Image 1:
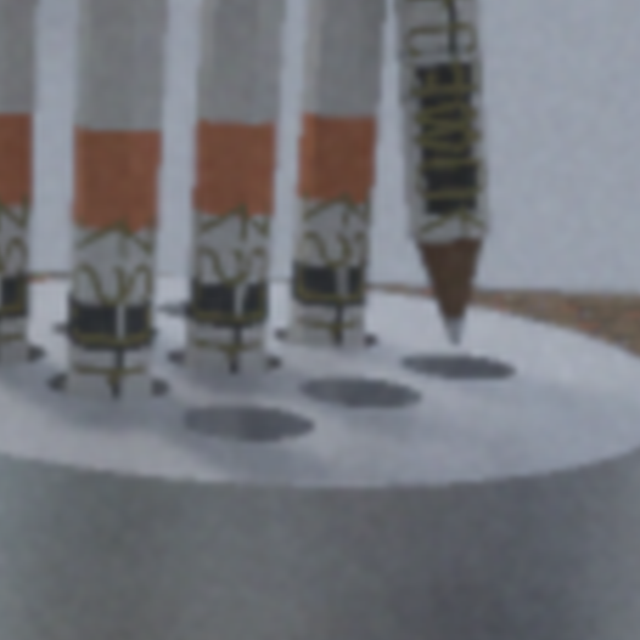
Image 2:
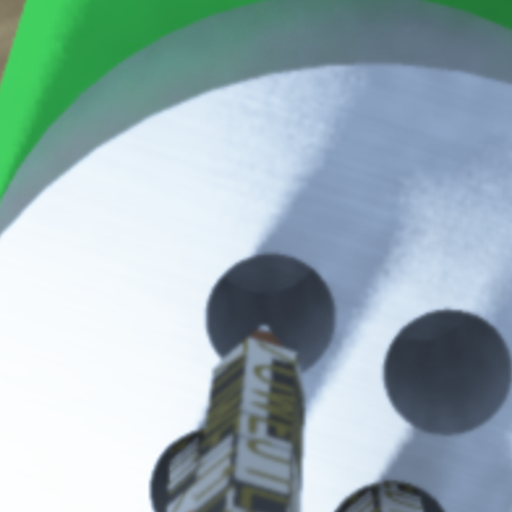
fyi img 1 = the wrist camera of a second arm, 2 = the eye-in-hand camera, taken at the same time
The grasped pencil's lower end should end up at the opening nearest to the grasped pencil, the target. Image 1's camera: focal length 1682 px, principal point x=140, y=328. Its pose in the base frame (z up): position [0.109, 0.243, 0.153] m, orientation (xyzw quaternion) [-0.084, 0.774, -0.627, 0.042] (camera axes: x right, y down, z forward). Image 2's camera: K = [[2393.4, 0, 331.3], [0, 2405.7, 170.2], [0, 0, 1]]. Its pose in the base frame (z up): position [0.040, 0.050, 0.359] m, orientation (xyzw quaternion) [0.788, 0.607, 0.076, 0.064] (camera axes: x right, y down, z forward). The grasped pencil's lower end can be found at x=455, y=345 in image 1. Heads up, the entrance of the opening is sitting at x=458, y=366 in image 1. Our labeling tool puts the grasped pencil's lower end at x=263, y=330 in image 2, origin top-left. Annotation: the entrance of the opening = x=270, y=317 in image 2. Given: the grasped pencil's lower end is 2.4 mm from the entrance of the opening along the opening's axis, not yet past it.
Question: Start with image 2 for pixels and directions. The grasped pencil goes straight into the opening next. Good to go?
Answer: No. Swing the grasped pencil's rear end 3° to the right and 9° toward the top of the picture, pivoting on its leading end. Then guide it straight in.
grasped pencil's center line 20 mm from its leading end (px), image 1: x=446, y=182
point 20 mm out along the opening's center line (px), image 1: x=471, y=204
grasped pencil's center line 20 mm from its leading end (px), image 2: x=256, y=410
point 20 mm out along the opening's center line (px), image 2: x=273, y=368
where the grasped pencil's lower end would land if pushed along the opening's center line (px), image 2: x=263, y=324
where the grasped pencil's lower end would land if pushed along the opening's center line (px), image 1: x=453, y=364
